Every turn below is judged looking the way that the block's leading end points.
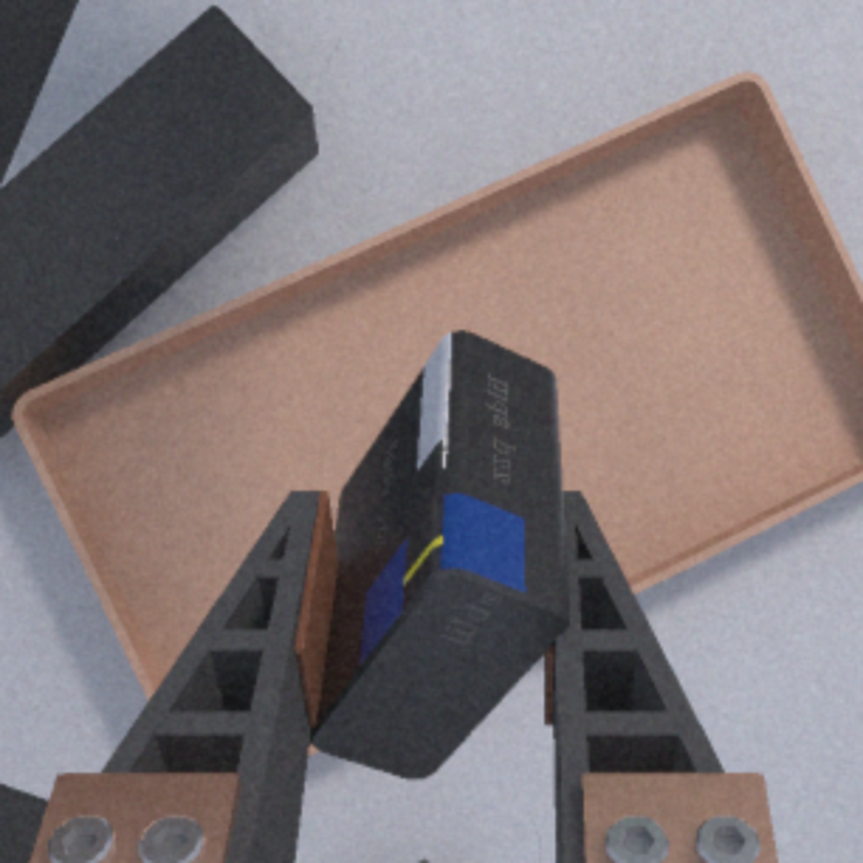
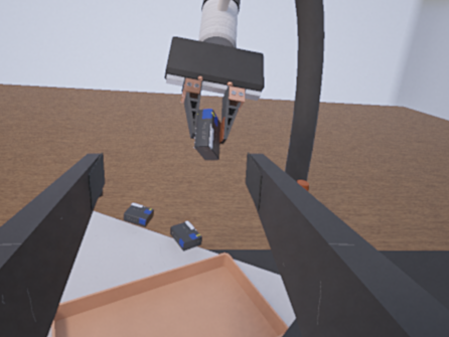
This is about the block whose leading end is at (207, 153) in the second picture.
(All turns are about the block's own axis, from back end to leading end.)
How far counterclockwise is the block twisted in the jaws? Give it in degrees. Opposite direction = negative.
-30
